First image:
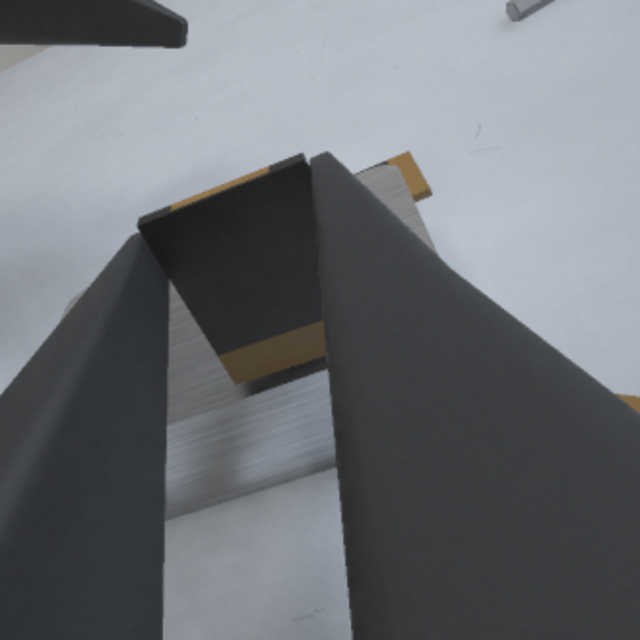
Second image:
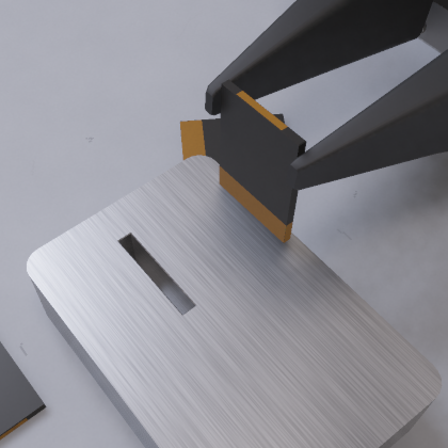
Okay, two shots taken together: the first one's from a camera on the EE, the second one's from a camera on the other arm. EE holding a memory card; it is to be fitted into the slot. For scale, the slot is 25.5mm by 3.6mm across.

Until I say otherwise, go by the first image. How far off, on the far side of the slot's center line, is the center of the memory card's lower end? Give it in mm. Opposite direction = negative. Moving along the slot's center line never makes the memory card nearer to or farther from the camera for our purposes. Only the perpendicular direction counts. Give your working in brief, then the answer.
The first image: leading end at (307, 357), slot at (304, 256)
The second image: leading end at (253, 210), slot at (155, 272)
Let g be the gap along the axis, d the offset away from the first image's camera, and s the offset to the right in the first image
s ≈ -7.8 mm
In the first image it looks -13.9 mm out along the axis: 0.86 g + 0.51 d + 0.02 s = -13.9
In the second image it looks 11.6 mm out along the axis: 0.53 g - 0.58 d + 0.62 s = 11.6
Solving: g = 0.5 mm, d = -27.8 mm
Final answer: -27.8
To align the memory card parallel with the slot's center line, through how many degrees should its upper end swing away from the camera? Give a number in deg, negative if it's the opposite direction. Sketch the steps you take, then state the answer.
If it were straight, the memory card would be seen about 51° from end-on
It's seen about 49° from end-on
Its upper end leans 51 - 49 = 2° nearer to the camera, so its leading end points further from the camera
Final answer: +2
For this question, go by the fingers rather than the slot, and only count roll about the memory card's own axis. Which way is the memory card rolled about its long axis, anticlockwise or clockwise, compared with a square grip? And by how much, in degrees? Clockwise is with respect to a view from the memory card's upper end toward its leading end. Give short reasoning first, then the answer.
Across its leading end, its midline runs from (236, 381) to (382, 333)
Square in the fingers, that would run from (236, 381) to (382, 333)
So it's rolled about 0°
Final answer: 0°
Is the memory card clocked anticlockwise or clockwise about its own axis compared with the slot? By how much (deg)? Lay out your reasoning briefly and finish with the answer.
Across its leading end, its midline runs from (236, 381) to (382, 333)
Matched to the slot, that would run from (236, 381) to (382, 333)
So it's rolled about 0°
Final answer: 0°
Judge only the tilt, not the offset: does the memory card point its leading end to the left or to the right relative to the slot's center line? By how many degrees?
1° left
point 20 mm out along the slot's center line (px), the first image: (259, 171)
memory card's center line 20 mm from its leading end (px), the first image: (254, 258)
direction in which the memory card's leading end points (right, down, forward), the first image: [0.41, 0.79, 0.46]
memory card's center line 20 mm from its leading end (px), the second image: (258, 152)
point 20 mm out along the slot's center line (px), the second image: (148, 221)
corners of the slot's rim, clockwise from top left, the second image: (118, 240), (130, 233), (195, 305), (182, 314)
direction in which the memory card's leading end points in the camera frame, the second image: [0.04, 0.57, 0.82]
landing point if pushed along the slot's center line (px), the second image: (253, 212)
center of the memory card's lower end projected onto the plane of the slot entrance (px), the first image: (309, 360)
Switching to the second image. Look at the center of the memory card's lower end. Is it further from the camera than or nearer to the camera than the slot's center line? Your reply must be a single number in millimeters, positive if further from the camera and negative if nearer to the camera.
+16.9
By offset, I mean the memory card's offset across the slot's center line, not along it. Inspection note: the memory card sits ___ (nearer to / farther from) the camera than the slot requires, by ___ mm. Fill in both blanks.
Farther from, 16.9 mm
